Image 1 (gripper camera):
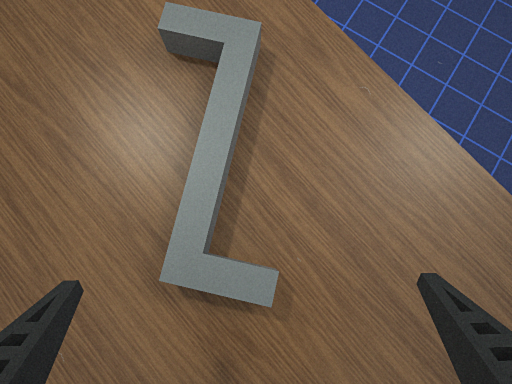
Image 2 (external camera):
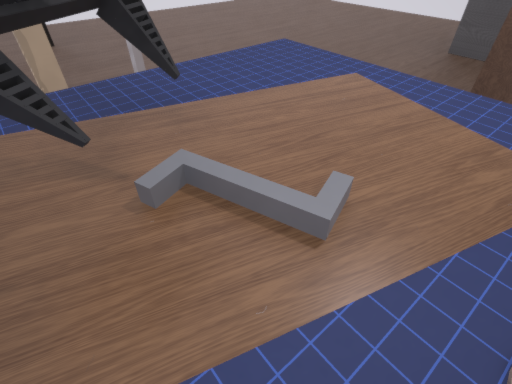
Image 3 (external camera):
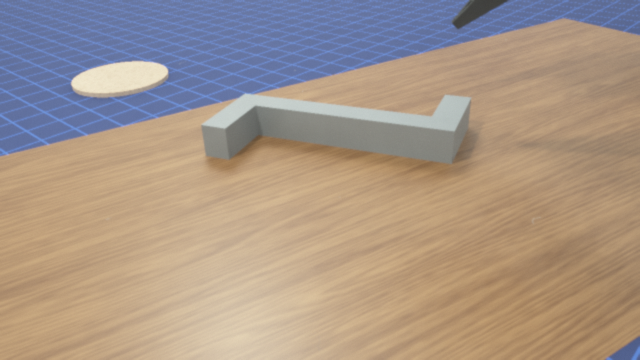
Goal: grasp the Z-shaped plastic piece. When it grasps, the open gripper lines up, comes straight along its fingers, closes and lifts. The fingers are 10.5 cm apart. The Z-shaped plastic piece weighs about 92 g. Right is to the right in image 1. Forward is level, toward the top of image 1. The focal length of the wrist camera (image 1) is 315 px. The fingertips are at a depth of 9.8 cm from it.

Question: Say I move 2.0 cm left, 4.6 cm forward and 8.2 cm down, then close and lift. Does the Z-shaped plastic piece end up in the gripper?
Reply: Yes
